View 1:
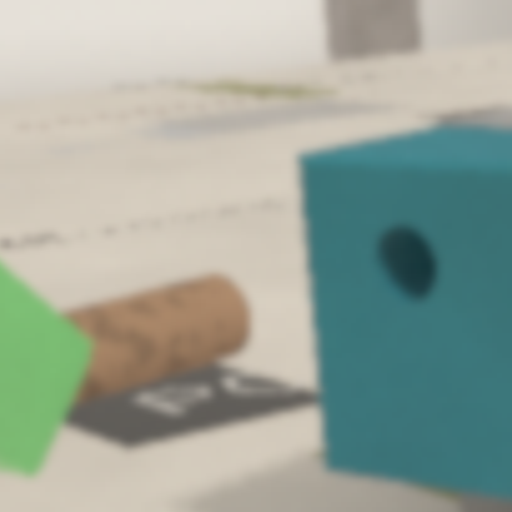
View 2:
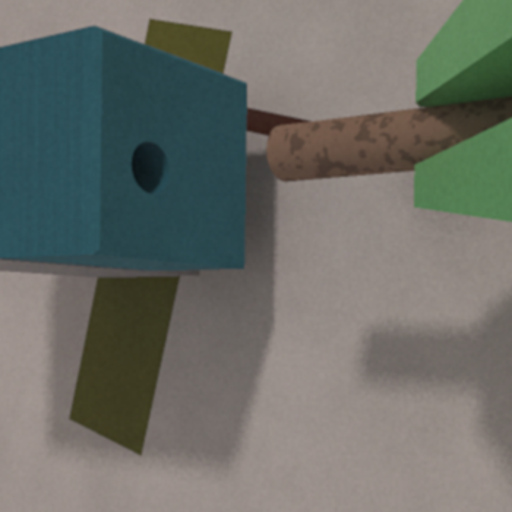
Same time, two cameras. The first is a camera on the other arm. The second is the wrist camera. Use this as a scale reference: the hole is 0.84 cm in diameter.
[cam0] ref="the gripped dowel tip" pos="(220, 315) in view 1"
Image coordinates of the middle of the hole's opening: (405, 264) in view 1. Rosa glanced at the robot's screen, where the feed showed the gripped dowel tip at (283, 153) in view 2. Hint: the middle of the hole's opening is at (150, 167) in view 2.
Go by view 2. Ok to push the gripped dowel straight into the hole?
Yes. It's lined up and straight, so guide it straight in.
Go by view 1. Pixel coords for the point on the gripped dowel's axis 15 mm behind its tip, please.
(99, 349)
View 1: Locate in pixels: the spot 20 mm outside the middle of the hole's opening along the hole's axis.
(272, 301)
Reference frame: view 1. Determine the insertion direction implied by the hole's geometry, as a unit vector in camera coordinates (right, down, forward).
[0.58, -0.22, 0.78]
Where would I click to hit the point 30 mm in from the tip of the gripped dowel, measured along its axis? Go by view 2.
(469, 134)
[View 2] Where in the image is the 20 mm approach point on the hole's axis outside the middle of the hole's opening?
(246, 157)
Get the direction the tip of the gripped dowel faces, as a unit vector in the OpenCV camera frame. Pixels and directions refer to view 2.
[-0.86, -0.02, 0.51]
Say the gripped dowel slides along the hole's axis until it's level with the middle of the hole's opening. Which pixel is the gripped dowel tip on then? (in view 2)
(150, 167)
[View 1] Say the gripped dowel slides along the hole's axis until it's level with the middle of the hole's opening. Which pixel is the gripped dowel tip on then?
(405, 264)
